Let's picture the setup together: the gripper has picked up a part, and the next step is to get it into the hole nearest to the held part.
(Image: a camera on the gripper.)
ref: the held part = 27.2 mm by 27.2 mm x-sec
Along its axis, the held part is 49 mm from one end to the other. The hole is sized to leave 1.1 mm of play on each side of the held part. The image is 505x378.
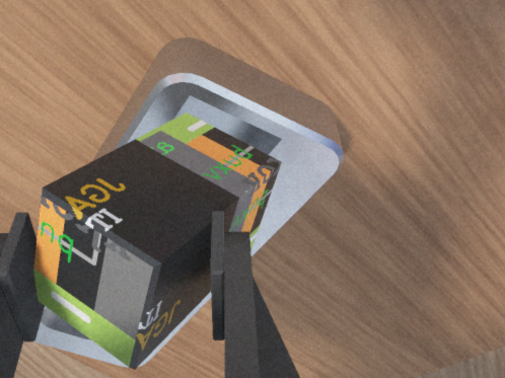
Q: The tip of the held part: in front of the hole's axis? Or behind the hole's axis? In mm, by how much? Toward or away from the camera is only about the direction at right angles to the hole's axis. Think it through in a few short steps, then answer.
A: Tip at (221,180), hole at (210,152)
Gap along the axis ≈ 19.0 mm
Pushed straight in, it lands at (221,132)
Its miss has a component of 20.3 px toward the viewer
Scale that way ≈ 2.7 px/mm
Offset = 20.3 / 2.7 = 7.5 mm
=> 7.5 mm in front

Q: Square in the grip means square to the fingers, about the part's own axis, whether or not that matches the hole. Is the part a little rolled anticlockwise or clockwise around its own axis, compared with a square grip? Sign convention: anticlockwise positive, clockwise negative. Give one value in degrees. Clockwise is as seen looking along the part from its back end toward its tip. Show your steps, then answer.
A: Across its tip, its midline runs from (180,158) to (264,204)
Square in the fingers, that would run from (179,170) to (266,192)
So it's rolled about 16° clockwise
=> -16

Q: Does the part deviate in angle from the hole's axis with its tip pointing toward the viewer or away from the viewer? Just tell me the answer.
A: away

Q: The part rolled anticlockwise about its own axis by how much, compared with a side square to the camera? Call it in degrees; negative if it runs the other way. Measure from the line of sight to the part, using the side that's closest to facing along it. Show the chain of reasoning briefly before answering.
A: Across its tip, its midline runs from (180,158) to (264,204)
Square to the camera, that would run from (190,140) to (251,221)
So it's rolled about 30° anticlockwise
=> 30

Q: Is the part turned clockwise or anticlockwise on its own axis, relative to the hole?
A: anticlockwise

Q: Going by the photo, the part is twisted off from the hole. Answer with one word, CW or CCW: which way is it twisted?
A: CCW

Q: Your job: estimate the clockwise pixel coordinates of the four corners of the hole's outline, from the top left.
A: (189,95), (282,138), (228,201), (141,165)

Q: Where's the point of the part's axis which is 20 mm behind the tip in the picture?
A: (175,214)

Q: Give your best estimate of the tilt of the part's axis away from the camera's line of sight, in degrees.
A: 39

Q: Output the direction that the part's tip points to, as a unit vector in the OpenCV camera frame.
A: [0.50, -0.32, 0.81]

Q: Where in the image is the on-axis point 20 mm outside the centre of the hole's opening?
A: (209,204)

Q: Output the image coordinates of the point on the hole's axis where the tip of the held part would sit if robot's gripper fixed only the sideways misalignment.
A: (209,201)
